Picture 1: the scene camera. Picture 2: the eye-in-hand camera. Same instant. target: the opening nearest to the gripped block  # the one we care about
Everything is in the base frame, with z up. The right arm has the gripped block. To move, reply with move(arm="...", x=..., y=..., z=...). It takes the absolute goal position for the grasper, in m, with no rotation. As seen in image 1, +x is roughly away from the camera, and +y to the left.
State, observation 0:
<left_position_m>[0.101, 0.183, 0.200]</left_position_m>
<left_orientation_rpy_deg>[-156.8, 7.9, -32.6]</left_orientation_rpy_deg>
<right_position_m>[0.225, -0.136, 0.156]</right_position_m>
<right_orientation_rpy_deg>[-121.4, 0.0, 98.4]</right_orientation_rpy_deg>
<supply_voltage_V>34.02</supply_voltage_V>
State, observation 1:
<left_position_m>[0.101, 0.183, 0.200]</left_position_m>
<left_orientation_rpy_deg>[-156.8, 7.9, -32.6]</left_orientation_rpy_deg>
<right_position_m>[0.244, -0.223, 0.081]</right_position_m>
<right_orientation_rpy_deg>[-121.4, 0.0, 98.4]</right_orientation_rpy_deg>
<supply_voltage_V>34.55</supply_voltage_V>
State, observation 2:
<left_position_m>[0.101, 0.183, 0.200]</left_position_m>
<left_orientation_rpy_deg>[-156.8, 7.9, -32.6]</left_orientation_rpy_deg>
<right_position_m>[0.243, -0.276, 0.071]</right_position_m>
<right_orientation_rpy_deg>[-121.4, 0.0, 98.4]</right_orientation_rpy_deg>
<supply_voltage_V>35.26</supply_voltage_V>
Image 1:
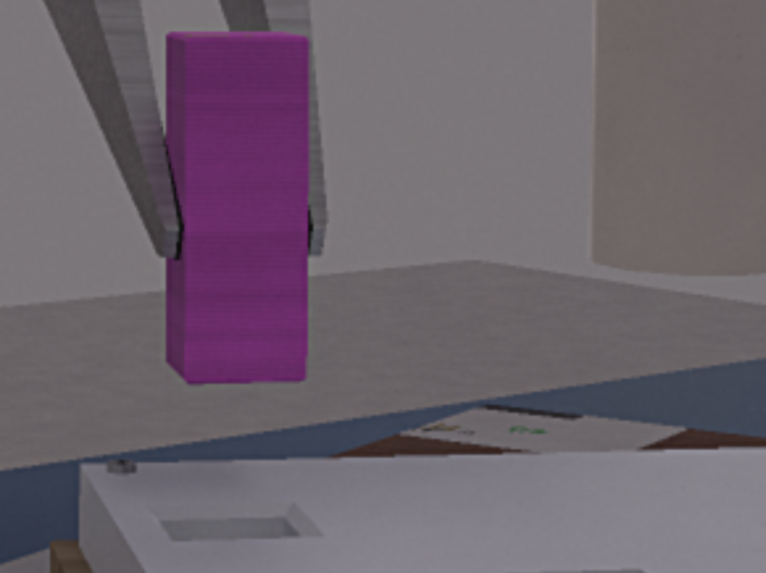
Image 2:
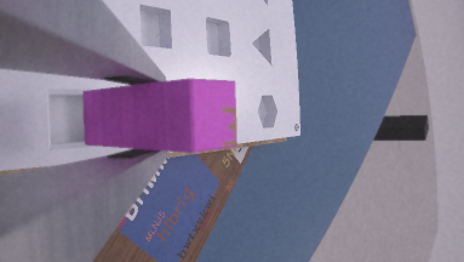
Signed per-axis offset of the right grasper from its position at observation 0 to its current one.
[0.018, -0.140, -0.085]
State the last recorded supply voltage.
35.26 V
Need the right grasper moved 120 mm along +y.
move(arm="right", x=0.243, y=-0.156, z=0.071)
